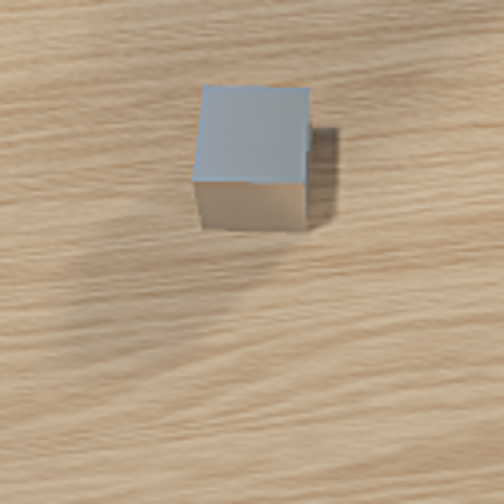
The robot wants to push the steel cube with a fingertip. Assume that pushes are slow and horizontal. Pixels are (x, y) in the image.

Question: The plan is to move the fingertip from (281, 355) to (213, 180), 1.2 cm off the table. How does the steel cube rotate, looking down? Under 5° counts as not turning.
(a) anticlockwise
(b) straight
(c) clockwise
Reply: c

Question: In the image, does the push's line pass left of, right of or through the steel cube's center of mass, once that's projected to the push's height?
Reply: Left of it

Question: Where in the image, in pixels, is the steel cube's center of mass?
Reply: (255, 159)

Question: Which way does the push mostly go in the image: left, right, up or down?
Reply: up
